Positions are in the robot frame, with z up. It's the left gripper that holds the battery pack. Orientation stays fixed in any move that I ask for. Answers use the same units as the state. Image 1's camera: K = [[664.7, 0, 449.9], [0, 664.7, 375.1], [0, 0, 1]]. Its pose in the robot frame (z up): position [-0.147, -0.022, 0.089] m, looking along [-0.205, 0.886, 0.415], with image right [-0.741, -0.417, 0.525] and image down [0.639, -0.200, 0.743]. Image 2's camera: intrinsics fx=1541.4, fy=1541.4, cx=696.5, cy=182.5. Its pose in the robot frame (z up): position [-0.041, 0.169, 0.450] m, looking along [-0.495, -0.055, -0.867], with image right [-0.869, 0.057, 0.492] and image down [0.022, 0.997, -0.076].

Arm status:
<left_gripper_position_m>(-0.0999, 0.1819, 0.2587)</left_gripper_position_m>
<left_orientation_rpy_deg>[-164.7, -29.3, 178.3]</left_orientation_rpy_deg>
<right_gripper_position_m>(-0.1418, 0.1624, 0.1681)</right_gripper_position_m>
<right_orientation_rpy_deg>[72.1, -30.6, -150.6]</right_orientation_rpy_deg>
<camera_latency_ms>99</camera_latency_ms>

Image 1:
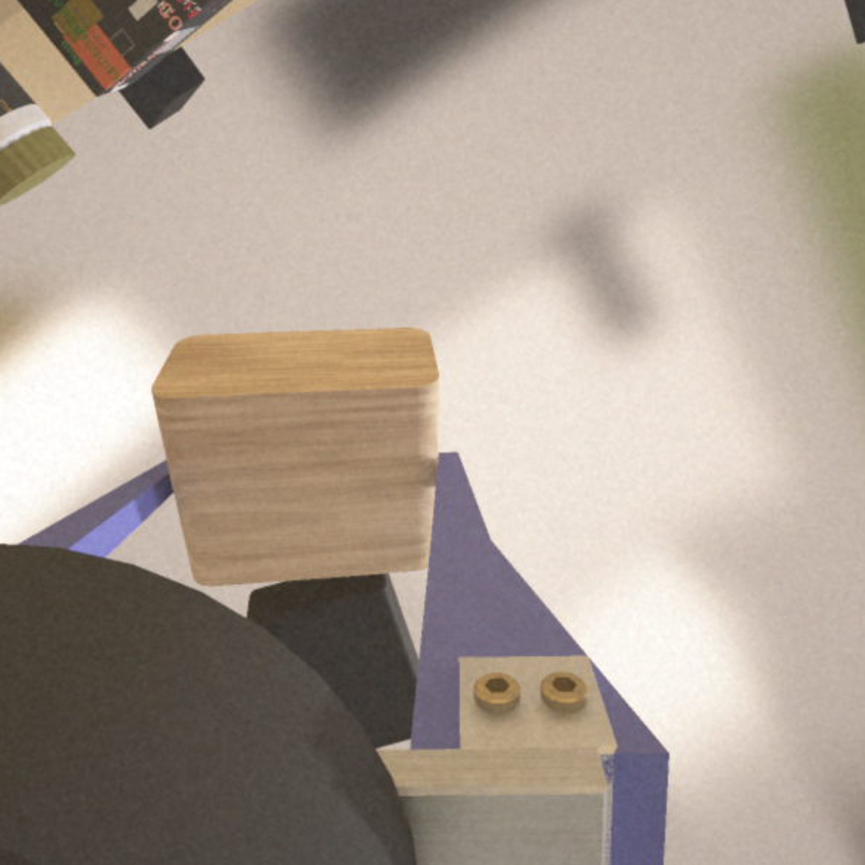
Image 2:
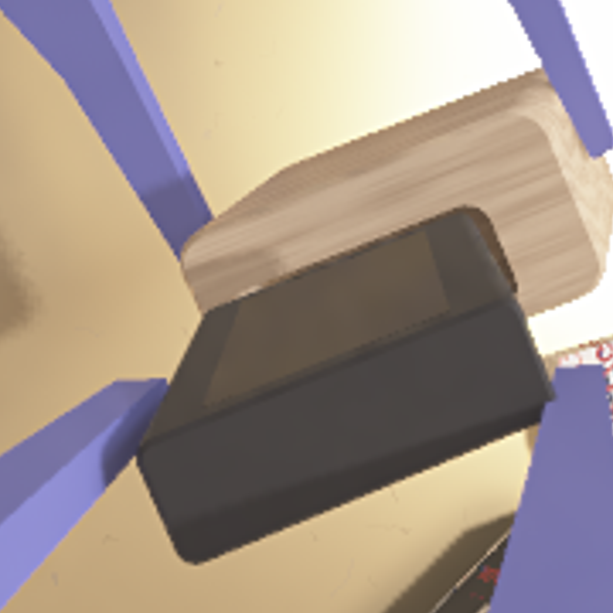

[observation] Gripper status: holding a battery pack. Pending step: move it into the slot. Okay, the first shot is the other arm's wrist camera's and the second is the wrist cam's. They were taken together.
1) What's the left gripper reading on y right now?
0.1819 m
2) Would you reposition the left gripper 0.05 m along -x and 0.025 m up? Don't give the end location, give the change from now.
(-0.0500, 0.0000, 0.0250)
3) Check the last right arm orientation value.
[72.1, -30.6, -150.6]
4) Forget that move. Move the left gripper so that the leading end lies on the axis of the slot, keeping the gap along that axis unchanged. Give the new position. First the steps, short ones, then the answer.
Now at (-0.0999, 0.1819, 0.2587)
Move by (0.0006, 0.0050, -0.0018)
x: -0.0999 + 0.0006 = -0.0993
y: 0.1819 + 0.0050 = 0.1869
z: 0.2587 - 0.0018 = 0.2569
=> (-0.0993, 0.1869, 0.2569)
